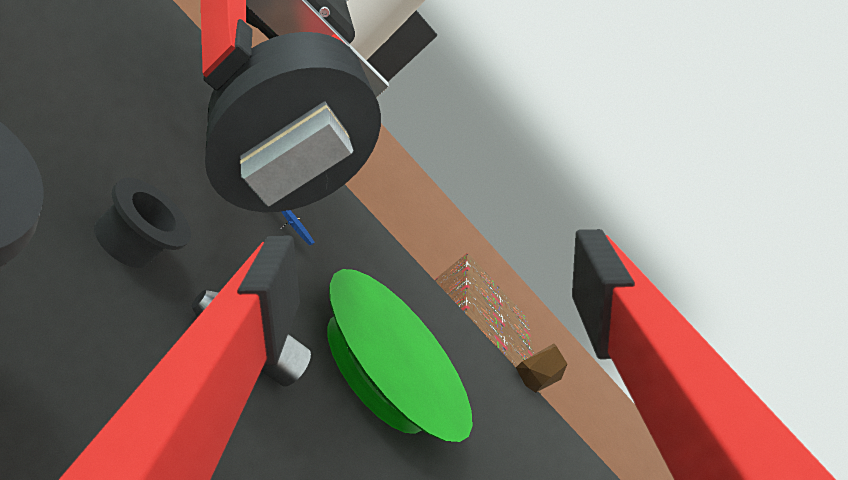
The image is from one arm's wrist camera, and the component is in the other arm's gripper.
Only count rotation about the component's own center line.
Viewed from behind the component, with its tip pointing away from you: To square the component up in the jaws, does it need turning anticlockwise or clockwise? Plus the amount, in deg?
11 degrees clockwise
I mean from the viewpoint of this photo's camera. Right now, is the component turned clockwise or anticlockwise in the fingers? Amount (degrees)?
11 degrees clockwise
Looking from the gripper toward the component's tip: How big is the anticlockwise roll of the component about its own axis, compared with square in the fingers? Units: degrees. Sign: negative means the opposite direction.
11
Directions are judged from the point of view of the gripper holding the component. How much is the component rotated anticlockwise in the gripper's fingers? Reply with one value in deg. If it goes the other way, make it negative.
11
